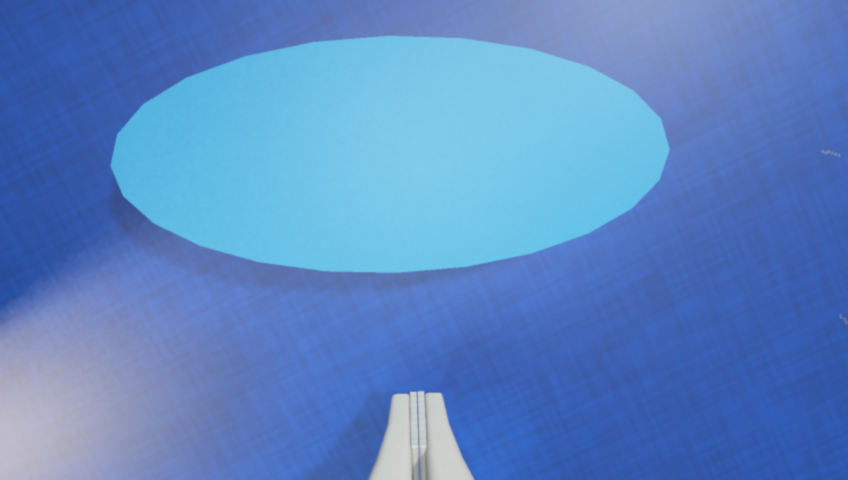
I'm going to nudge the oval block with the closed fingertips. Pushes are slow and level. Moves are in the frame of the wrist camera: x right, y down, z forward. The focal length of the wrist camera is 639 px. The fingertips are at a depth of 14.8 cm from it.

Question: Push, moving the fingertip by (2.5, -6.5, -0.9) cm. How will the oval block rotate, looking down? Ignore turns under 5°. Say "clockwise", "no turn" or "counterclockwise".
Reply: counterclockwise
